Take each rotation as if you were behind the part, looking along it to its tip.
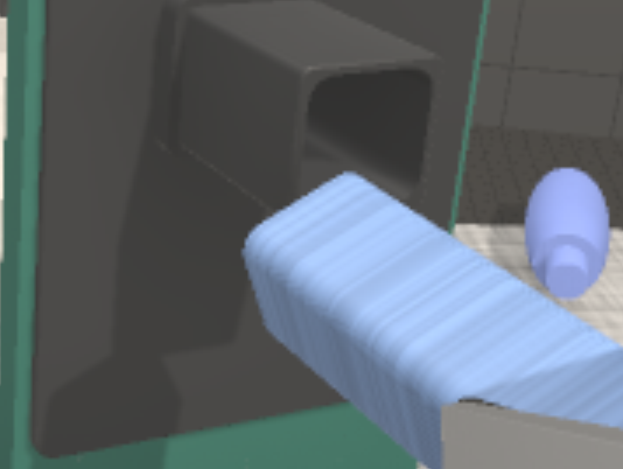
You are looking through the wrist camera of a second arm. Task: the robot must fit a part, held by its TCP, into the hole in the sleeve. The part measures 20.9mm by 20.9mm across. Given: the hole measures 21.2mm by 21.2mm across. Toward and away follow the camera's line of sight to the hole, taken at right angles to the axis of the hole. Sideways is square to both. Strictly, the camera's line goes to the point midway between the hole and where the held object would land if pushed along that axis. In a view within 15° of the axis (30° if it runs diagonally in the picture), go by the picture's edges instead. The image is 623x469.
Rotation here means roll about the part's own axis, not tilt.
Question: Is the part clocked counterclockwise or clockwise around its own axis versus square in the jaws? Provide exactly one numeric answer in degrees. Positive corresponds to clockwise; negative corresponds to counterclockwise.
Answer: -26
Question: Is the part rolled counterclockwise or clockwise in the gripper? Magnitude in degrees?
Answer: Counterclockwise, 26 degrees
